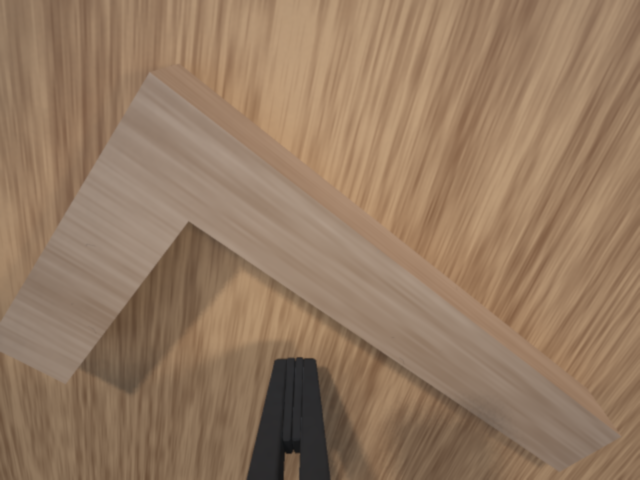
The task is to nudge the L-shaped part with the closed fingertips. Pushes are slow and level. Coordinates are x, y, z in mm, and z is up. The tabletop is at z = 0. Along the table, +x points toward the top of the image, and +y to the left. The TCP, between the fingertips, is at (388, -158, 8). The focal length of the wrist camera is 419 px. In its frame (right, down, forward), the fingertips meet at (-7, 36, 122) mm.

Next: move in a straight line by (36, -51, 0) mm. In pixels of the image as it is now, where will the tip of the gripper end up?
(494, 257)

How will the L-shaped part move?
It slides, and turns counterclockwise by about 25° (seen from above).

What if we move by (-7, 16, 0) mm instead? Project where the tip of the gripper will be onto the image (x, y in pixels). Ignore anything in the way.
(243, 382)

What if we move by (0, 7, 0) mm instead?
(272, 364)
